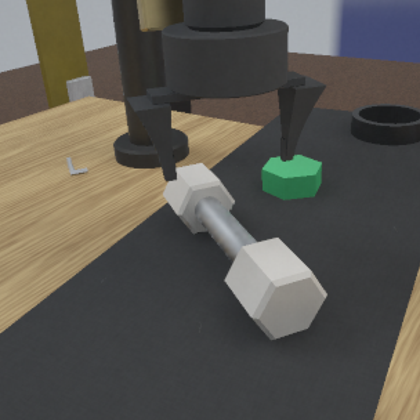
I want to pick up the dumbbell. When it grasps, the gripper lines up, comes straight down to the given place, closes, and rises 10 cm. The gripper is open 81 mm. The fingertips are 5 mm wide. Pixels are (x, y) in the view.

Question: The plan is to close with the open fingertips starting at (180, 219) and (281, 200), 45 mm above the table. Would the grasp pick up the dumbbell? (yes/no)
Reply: no
